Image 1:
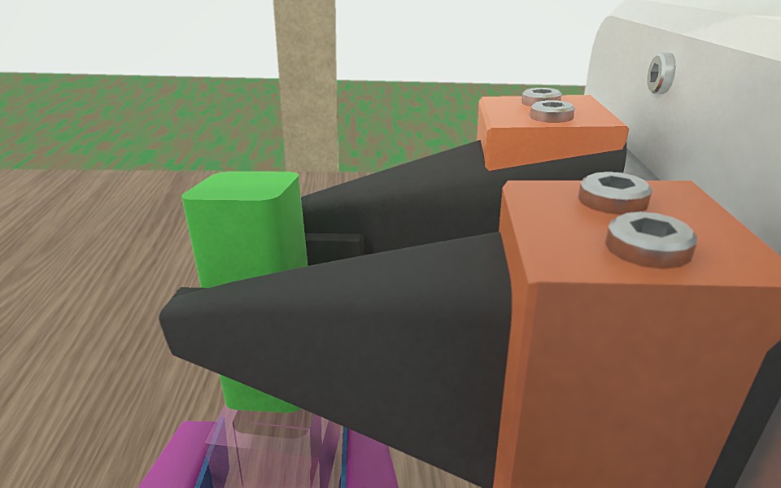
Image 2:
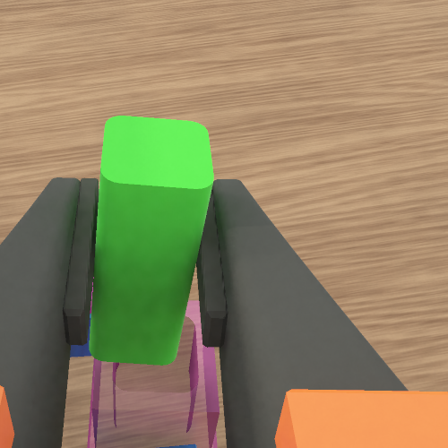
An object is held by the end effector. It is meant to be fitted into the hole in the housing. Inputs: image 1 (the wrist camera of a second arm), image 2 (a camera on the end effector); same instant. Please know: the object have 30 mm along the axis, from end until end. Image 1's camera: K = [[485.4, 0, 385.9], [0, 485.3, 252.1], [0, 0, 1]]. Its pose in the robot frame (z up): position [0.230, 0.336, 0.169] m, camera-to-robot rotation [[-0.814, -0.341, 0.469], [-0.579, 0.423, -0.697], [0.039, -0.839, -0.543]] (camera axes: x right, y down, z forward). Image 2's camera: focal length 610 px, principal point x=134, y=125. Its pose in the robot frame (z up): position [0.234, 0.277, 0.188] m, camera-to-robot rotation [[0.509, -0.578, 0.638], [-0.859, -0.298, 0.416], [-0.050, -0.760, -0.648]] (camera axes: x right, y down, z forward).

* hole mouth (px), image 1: x=278, y=405
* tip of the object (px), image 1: x=273, y=383
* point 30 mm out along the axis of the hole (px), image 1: x=264, y=243
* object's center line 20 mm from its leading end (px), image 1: x=255, y=261
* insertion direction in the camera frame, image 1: [-0.05, 0.87, 0.49]
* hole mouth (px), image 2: x=155, y=351
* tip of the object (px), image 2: x=133, y=324
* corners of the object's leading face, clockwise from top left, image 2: x=94, y=287, x=174, y=293, x=177, y=366, x=87, y=360
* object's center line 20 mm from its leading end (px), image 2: x=147, y=219
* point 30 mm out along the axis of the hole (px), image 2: x=163, y=214
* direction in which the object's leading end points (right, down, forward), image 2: [-0.08, 0.80, 0.59]
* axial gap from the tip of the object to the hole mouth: 8 mm
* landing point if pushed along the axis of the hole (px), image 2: x=133, y=355
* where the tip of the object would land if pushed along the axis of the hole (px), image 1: x=277, y=421
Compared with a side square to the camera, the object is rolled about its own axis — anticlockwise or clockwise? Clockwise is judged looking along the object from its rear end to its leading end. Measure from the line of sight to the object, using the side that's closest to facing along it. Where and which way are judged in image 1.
clockwise
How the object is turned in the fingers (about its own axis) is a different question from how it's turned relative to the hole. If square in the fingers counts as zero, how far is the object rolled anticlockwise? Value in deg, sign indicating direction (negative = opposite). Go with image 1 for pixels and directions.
0
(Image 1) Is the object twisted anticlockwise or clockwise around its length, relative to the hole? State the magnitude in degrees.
0°
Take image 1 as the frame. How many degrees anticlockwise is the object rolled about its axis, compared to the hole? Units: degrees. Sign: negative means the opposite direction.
0
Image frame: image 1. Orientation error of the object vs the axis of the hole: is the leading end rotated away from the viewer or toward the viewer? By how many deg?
6° toward
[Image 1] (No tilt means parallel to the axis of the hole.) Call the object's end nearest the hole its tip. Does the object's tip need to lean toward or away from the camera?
It needs to lean away from the camera.
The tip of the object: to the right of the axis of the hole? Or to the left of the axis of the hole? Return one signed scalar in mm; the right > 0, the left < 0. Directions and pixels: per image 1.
0
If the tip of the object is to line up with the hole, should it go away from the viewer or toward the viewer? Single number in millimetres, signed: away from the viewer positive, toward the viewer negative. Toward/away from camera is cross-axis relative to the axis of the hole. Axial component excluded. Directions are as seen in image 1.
3
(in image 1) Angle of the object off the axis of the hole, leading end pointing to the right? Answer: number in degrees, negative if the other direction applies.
3
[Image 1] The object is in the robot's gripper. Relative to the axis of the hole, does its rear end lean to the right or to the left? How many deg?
3° left
